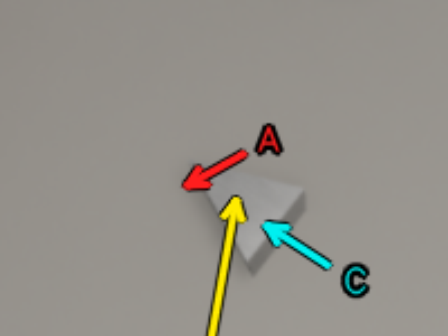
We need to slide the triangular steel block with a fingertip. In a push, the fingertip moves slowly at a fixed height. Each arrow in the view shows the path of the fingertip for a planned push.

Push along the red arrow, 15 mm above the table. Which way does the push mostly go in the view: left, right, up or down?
left

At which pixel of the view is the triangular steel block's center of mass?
(249, 213)

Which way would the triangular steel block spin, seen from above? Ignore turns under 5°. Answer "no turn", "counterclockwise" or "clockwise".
counterclockwise
